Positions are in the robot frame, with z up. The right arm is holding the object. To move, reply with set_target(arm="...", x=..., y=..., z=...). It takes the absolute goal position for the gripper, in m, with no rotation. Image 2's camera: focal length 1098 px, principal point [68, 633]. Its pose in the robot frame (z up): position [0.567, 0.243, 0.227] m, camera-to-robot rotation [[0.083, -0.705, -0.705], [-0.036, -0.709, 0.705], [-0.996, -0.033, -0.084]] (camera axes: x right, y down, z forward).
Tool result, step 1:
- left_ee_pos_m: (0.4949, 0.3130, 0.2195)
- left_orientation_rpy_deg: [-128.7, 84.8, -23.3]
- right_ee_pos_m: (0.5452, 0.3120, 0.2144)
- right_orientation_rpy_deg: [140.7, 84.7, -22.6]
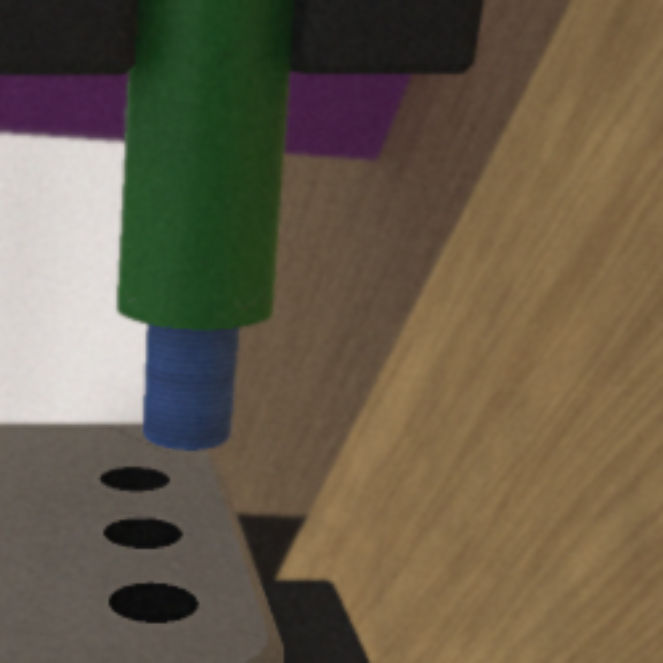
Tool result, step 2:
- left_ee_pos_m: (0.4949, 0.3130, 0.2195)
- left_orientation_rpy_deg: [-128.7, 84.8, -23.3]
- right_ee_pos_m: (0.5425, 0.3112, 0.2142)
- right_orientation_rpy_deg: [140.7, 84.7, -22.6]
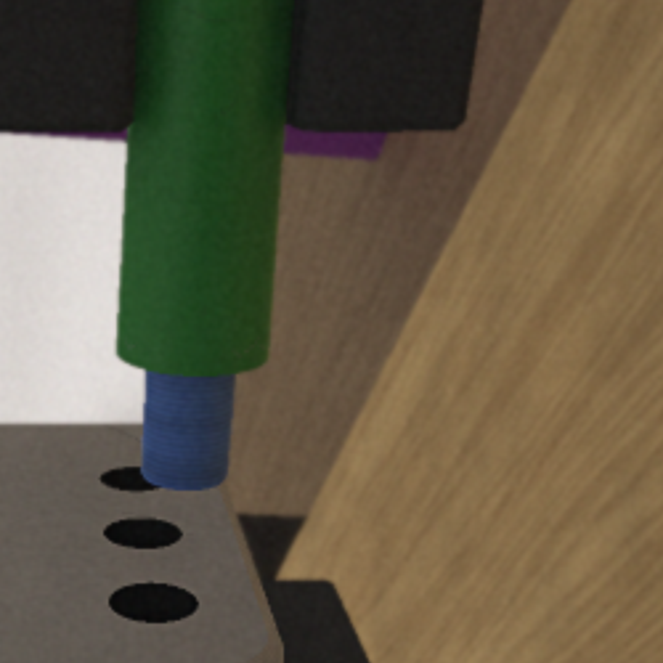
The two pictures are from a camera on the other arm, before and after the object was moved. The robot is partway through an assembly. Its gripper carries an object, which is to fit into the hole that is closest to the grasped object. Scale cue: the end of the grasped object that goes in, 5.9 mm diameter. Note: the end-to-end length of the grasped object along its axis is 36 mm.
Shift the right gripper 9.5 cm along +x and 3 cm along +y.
set_target(arm="right", x=0.6375, y=0.3412, z=0.2142)
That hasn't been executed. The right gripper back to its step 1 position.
set_target(arm="right", x=0.5452, y=0.3120, z=0.2144)
